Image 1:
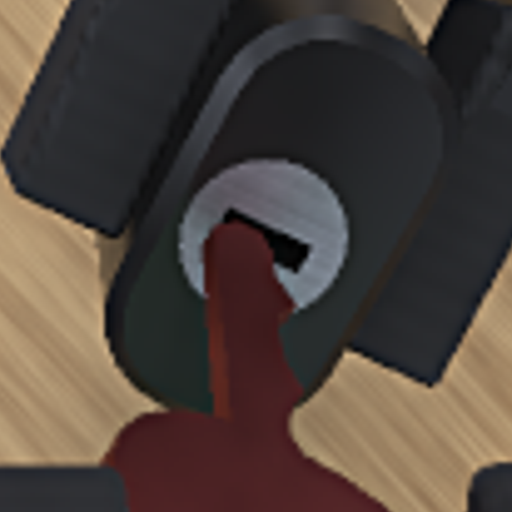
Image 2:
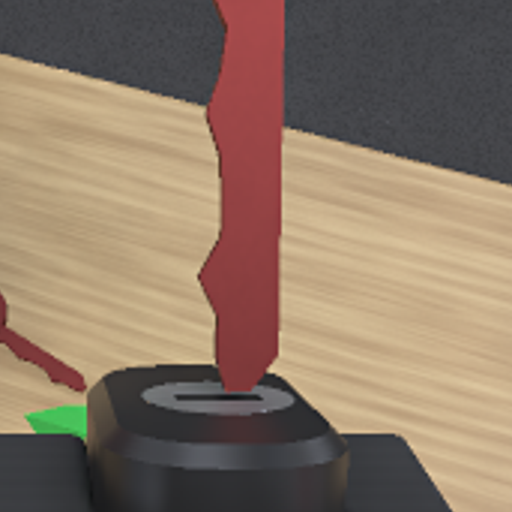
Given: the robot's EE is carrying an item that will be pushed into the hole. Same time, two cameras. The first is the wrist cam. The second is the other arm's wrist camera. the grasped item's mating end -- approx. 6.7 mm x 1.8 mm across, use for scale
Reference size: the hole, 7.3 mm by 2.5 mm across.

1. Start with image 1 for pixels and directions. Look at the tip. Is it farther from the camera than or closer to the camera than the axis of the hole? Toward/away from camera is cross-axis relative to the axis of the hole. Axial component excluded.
Closer
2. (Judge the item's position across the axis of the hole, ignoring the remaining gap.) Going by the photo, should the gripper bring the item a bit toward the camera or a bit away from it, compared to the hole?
A bit away from the camera, 1 mm.
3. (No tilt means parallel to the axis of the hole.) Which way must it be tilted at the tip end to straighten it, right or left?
left
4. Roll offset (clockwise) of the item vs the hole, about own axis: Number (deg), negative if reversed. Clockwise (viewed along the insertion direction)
1
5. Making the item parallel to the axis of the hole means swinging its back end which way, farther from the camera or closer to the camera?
Closer
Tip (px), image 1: (244, 236)
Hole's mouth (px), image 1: (263, 240)
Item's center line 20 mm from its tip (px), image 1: (259, 366)
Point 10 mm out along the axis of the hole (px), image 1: (276, 288)
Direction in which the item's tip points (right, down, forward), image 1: [0.02, -0.56, 0.83]
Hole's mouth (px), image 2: (217, 397)
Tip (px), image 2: (236, 391)
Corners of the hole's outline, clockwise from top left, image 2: (172, 394), (258, 394), (263, 400), (176, 400)
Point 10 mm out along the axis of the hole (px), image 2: (223, 277)
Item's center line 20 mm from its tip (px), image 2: (239, 145)
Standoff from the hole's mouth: 0 mm
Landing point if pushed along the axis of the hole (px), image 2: (236, 396)
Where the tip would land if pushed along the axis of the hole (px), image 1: (243, 234)
